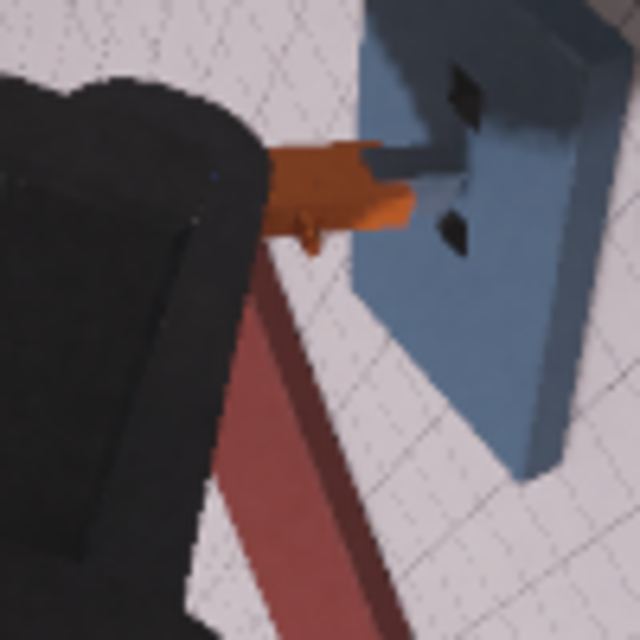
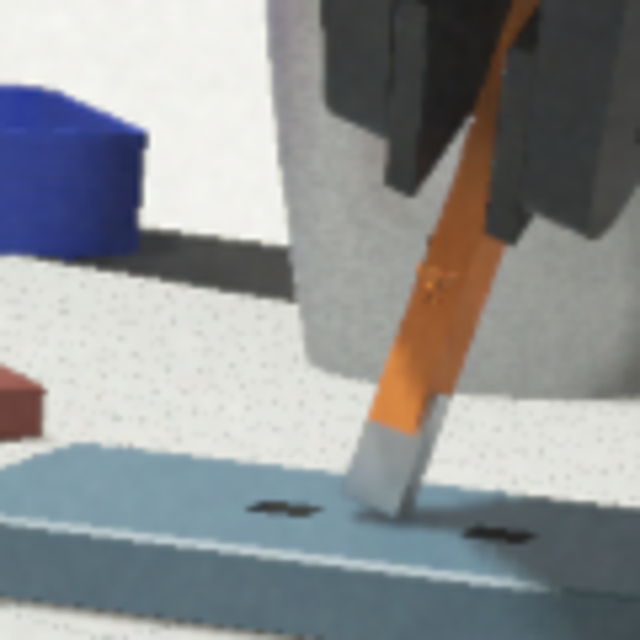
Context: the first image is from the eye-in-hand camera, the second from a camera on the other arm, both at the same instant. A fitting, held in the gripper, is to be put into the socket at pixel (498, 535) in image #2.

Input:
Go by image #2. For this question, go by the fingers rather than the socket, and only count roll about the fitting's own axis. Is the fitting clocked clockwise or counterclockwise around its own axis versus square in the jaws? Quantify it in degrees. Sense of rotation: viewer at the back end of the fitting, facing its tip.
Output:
Unclear from this view: somewhere between 24 degrees clockwise and 16 degrees counterclockwise. I'd look again from closer, or from another side.

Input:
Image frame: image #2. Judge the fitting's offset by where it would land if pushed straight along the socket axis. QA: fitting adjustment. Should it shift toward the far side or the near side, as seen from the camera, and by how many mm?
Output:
Near side, 2 mm

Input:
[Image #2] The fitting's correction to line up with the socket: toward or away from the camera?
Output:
Toward

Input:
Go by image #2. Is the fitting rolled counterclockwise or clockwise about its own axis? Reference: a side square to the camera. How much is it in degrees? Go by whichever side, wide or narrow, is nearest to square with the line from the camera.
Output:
Can't tell exactly from this view: probably between 19 degrees clockwise and 21 degrees counterclockwise. I'd look again from closer, or from another side.

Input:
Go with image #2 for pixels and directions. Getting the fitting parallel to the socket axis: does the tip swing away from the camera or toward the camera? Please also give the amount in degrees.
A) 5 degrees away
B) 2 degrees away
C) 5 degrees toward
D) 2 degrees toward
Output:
A

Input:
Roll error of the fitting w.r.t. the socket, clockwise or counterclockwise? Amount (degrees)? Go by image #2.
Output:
Unclear from this view: somewhere between 22 degrees clockwise and 18 degrees counterclockwise. I'd look again from closer, or from another side.

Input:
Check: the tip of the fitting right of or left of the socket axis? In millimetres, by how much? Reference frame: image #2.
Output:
Left, 8 mm

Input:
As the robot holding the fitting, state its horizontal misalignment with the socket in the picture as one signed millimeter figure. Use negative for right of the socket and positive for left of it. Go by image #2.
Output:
+8 mm
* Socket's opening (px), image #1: (465, 97)
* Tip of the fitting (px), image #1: (447, 178)
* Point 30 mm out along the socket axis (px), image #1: (140, 226)
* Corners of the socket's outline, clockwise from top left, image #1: (452, 61), (483, 92), (479, 133), (448, 102)
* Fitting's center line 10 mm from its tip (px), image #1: (343, 186)
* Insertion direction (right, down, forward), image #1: [0.77, -0.36, 0.53]
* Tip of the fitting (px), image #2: (374, 505)
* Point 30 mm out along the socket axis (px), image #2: (535, 84)
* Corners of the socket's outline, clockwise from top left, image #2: (457, 536), (475, 525), (539, 533), (523, 544)
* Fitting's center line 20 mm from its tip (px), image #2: (475, 223)
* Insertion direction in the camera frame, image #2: [-0.08, 0.99, -0.08]
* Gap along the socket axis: 1 mm
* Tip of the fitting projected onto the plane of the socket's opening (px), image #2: (373, 518)
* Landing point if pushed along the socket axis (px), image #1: (455, 174)

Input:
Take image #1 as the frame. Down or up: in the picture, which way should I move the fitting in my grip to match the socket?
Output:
up

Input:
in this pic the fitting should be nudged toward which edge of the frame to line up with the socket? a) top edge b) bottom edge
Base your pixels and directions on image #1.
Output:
a
